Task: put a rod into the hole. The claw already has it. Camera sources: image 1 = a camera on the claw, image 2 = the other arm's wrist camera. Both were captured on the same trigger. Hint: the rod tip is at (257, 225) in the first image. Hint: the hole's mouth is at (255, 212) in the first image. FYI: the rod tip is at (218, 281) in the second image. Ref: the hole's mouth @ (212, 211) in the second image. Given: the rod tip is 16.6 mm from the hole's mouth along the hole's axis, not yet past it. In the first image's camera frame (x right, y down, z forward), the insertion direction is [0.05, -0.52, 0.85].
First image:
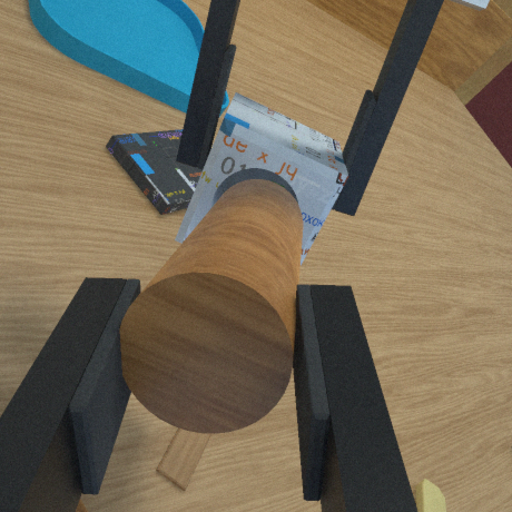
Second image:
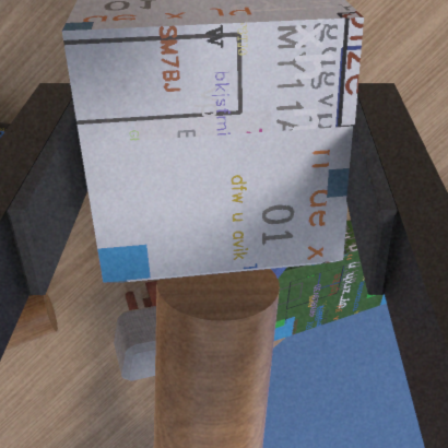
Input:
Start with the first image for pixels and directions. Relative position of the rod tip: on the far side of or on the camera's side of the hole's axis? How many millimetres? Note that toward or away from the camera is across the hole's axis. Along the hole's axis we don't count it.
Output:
2.1 mm to the camera's side

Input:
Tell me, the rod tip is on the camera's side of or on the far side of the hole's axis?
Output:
Camera's side

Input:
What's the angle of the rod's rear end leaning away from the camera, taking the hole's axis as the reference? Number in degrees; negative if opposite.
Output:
-8

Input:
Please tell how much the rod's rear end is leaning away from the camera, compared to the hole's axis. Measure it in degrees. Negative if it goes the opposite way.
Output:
-8

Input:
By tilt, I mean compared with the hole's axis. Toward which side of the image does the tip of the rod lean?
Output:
Right
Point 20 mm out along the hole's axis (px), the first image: (251, 236)
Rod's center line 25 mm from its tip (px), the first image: (248, 247)
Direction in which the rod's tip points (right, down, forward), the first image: [0.09, -0.38, 0.92]
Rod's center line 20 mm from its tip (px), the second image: (213, 357)
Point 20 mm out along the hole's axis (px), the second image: (215, 286)
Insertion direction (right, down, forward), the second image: [-0.01, -0.88, -0.47]
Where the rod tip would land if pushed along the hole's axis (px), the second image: (215, 218)
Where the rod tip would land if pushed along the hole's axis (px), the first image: (259, 206)

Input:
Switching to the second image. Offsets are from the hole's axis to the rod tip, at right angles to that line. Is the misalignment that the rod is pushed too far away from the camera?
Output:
No

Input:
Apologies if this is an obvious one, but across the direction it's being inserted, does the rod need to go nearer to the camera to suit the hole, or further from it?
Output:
further
